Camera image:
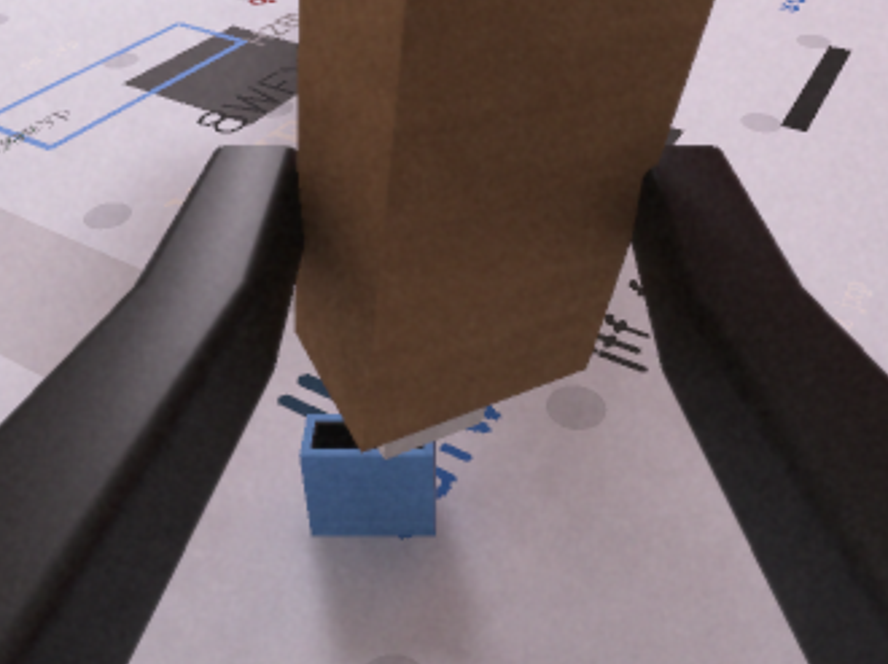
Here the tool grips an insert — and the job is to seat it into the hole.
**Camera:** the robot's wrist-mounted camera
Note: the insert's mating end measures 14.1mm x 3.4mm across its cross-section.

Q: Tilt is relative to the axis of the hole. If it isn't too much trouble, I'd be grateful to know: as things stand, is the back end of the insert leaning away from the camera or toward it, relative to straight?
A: Toward
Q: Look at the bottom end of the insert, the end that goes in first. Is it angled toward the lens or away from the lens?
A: away
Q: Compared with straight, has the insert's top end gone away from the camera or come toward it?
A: Toward
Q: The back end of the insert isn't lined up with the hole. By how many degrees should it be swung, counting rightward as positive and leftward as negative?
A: -7°
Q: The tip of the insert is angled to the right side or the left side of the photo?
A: It is angled to the left side.
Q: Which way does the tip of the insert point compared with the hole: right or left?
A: Left
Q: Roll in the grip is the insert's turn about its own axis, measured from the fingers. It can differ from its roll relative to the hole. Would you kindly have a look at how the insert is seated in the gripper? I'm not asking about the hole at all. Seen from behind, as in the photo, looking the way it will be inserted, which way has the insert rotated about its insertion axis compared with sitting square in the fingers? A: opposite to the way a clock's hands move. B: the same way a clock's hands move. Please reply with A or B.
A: A
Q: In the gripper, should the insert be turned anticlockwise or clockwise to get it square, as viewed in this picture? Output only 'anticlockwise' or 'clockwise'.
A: clockwise
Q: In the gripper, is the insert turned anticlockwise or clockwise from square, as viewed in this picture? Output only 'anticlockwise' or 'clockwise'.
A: anticlockwise
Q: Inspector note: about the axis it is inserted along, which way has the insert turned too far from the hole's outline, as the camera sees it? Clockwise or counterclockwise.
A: counterclockwise
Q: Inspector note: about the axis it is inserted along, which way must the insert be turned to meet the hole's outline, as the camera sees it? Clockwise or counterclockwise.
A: clockwise
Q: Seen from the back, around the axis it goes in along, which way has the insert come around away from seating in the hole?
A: Counterclockwise
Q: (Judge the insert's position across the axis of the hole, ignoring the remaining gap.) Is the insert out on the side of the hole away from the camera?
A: No
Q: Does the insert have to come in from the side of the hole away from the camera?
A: No
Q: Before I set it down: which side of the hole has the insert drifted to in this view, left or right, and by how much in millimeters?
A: Right, 8 millimeters
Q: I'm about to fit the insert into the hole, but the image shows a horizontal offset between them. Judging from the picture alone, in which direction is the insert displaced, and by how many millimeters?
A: Right, 8 mm.
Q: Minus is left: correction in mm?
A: -8 mm
